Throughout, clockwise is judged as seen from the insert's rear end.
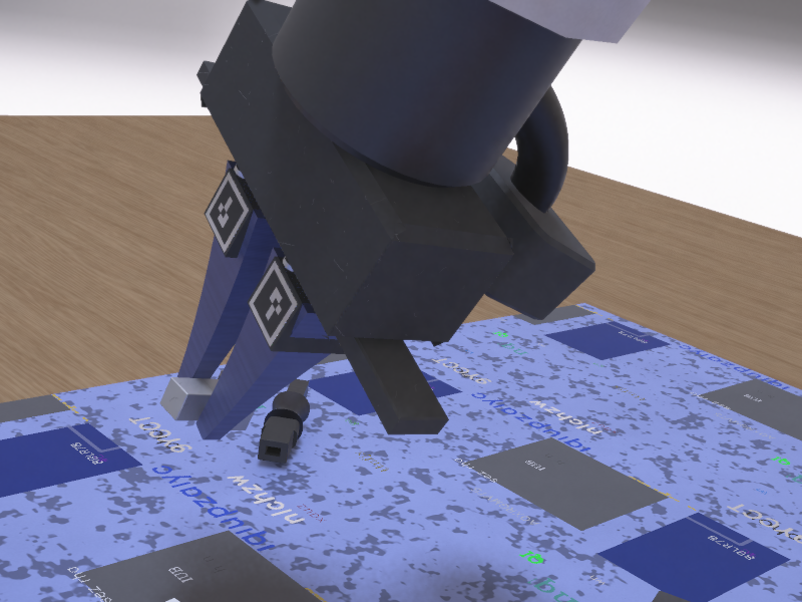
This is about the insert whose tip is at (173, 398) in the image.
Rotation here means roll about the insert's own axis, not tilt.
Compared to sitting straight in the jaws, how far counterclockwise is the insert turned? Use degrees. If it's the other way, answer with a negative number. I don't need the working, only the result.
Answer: -17
